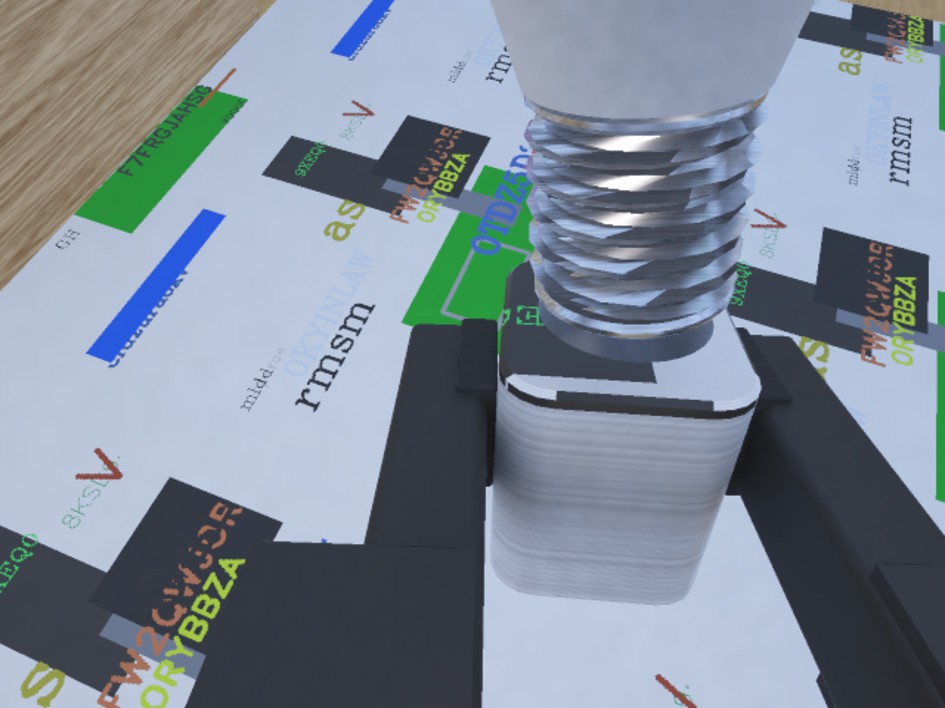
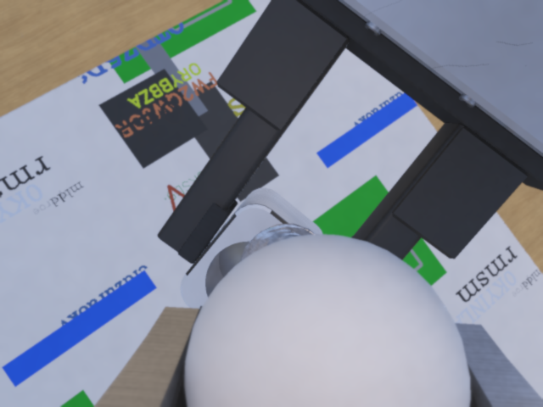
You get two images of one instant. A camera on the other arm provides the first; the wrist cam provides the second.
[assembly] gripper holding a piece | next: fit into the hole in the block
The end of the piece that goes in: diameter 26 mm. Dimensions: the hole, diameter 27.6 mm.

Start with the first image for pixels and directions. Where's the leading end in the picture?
(630, 284)
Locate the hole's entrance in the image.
(624, 312)
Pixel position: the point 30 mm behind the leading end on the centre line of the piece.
(645, 34)
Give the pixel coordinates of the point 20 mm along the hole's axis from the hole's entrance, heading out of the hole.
(645, 191)
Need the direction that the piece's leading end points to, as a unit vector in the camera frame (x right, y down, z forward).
[0.09, 0.78, 0.61]
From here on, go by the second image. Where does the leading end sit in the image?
(284, 267)
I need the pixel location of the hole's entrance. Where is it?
(249, 284)
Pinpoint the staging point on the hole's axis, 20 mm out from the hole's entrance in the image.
(242, 309)
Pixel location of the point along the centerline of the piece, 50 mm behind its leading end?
(317, 357)
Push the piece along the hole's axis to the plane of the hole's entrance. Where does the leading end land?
(285, 255)
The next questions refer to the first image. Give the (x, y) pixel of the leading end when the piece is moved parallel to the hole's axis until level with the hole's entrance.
(616, 363)
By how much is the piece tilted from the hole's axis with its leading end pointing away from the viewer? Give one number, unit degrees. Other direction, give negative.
+5
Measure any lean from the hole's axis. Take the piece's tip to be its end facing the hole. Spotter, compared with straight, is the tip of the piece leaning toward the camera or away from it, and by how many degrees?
Away from the camera, 5°
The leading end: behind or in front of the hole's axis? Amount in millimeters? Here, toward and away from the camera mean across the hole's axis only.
in front, 14.7 mm
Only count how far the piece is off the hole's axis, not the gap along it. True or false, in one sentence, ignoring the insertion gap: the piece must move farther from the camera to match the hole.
True, it must move farther from the camera.
